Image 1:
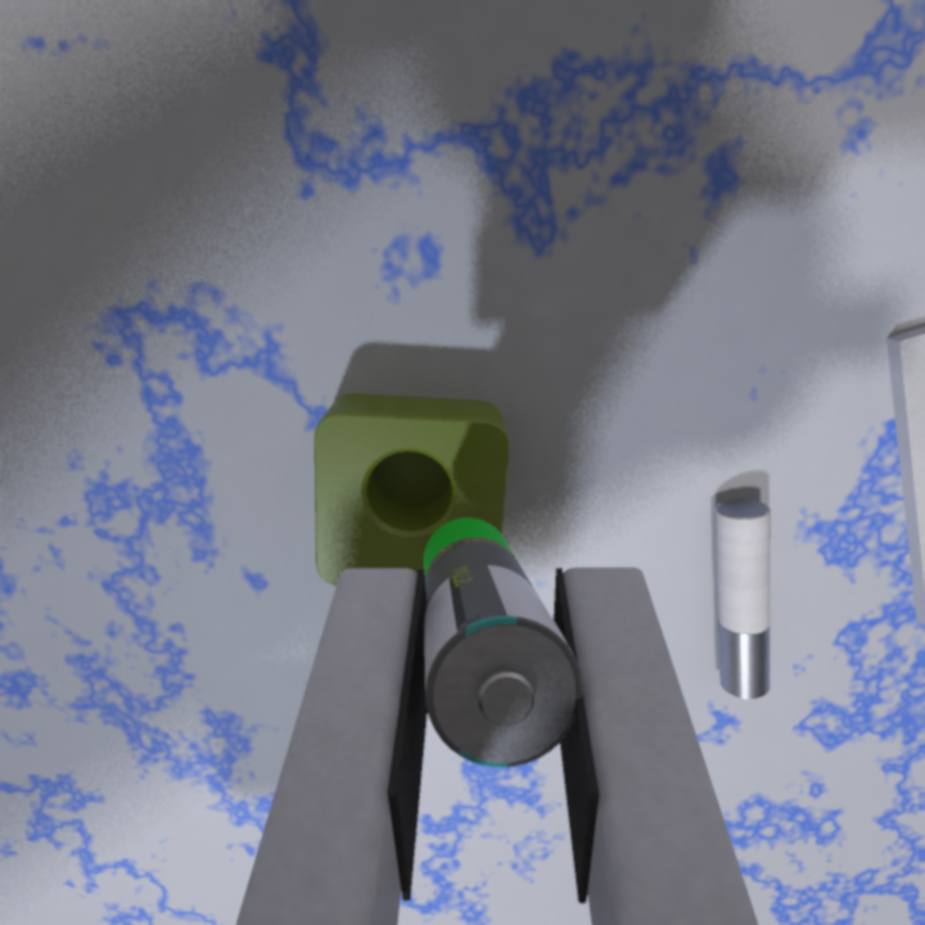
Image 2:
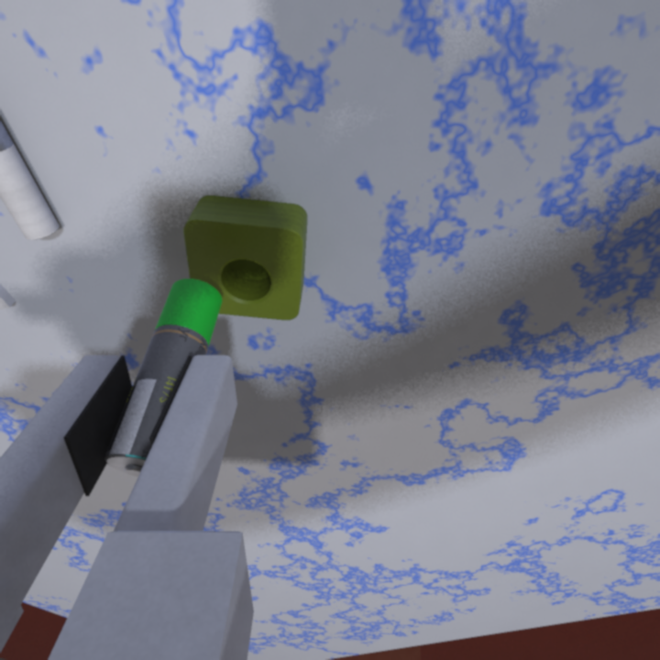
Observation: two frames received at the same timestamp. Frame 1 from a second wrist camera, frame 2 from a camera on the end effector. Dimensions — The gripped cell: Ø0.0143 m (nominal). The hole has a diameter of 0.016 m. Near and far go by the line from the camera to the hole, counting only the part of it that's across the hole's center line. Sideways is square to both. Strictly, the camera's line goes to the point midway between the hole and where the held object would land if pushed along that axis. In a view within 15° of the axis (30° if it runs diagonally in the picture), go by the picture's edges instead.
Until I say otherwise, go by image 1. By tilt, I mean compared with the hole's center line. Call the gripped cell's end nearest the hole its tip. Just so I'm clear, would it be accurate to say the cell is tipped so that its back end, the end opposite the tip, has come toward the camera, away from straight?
Yes
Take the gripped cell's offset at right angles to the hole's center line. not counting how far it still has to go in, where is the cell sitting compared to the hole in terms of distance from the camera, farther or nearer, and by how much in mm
farther, 5 mm
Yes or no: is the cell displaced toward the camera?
No
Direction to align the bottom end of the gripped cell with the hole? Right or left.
left
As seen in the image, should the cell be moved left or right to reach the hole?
Left
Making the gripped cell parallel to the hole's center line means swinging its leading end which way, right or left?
right
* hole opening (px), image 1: (409, 493)
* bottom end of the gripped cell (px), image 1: (466, 559)
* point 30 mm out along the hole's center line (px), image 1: (395, 571)
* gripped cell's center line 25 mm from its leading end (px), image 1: (480, 607)
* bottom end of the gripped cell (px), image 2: (197, 294)
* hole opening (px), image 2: (245, 282)
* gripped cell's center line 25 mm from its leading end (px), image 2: (170, 370)
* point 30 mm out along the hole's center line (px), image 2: (224, 347)
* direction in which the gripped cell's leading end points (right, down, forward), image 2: [0.10, -0.81, 0.58]
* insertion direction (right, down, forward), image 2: [0.05, -0.66, 0.75]
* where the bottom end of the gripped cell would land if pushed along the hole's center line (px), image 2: (210, 264)
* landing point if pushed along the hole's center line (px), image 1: (465, 522)
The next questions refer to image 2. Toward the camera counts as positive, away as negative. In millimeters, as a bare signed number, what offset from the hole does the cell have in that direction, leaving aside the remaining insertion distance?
1
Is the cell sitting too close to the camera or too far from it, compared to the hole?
Too close
